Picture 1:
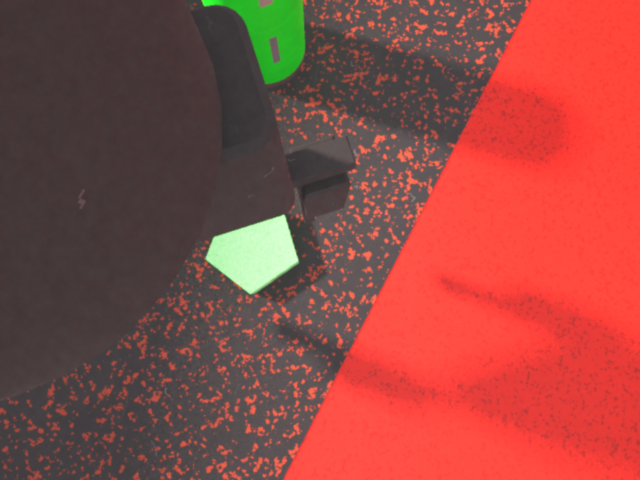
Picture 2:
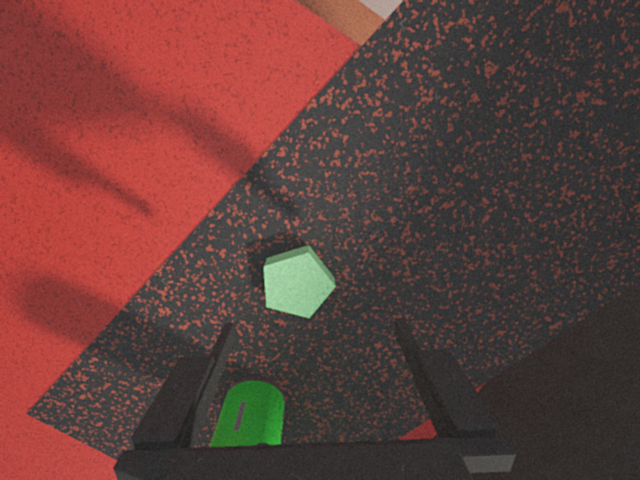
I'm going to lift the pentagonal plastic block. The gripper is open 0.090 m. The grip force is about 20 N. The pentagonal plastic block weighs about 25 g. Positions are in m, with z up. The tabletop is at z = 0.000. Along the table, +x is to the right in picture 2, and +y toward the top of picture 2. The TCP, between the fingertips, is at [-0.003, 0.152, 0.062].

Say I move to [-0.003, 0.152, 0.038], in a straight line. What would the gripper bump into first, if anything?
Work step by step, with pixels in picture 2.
Path of the gripper's tip: [315, 326] to [314, 303]
Height above the table: 0.062 m to 0.038 m
Nothing is in the way.
Answer: Nothing
